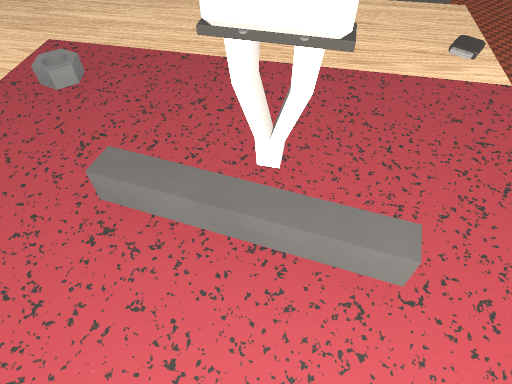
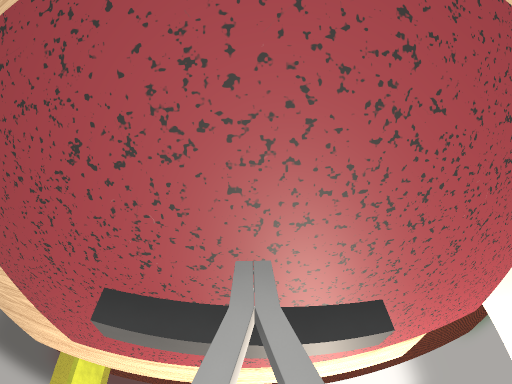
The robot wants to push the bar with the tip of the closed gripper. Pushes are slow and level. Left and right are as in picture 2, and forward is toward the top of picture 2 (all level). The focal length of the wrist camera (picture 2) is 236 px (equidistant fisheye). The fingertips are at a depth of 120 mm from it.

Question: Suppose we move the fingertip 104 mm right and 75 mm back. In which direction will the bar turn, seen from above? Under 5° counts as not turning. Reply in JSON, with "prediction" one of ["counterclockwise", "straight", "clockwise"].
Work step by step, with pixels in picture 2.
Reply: The push goes from (253, 271) to (377, 315).
In picture 2, it goes mostly right.
The center of mass is at (246, 333). Projected to the push's height, it's at (246, 322).
The push's line passes above the center of mass.
Pushing right, above the center of mass, turns it clockwise.
Answer: {"prediction": "clockwise"}
